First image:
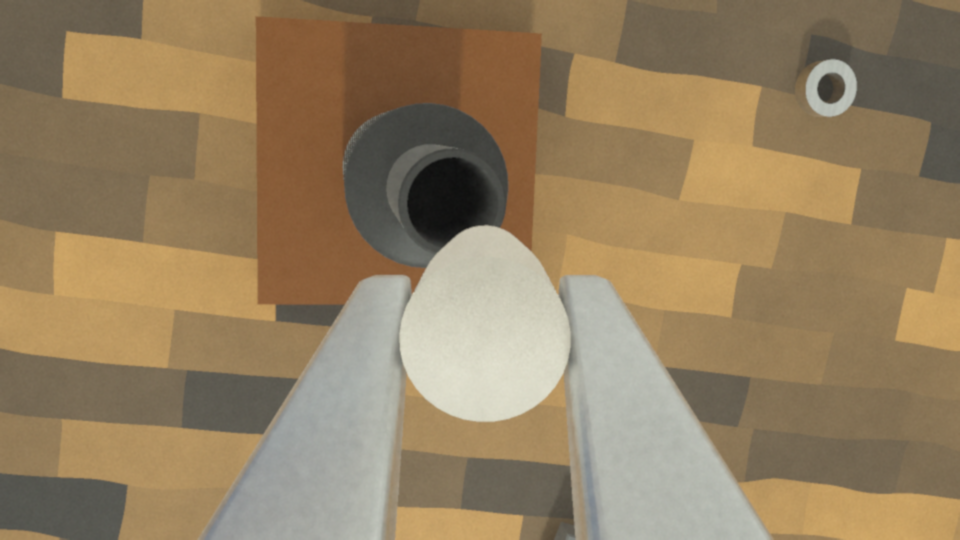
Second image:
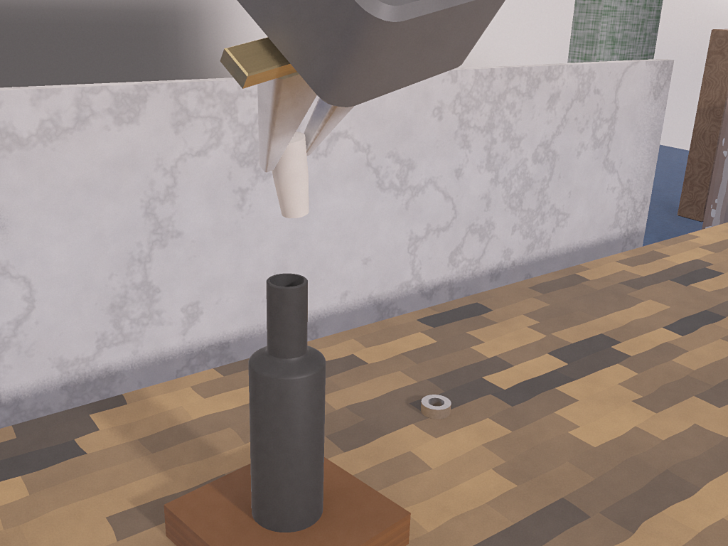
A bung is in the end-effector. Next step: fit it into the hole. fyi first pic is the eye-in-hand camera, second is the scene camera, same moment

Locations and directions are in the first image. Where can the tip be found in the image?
[484, 269]

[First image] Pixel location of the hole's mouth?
[453, 203]

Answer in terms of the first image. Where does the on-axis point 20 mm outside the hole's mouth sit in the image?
[473, 216]

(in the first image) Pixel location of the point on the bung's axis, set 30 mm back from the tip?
[485, 335]

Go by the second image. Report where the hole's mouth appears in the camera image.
[287, 280]

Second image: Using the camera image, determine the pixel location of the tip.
[295, 212]

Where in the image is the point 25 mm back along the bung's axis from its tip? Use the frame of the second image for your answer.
[288, 153]

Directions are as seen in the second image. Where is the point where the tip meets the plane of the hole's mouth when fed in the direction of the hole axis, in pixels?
[295, 283]

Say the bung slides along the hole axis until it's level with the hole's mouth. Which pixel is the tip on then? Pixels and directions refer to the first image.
[451, 237]

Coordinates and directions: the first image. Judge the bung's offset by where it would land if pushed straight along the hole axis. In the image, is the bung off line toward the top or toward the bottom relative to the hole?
Toward the bottom

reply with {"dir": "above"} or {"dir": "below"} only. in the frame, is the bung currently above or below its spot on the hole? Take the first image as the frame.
{"dir": "below"}

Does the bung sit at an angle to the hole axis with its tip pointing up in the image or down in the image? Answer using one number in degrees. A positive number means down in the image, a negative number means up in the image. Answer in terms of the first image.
-1.3

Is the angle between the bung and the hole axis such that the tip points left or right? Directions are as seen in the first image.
right

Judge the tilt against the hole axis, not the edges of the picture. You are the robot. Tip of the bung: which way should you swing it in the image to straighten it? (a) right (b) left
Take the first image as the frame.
b

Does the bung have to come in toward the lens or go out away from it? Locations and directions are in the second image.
out
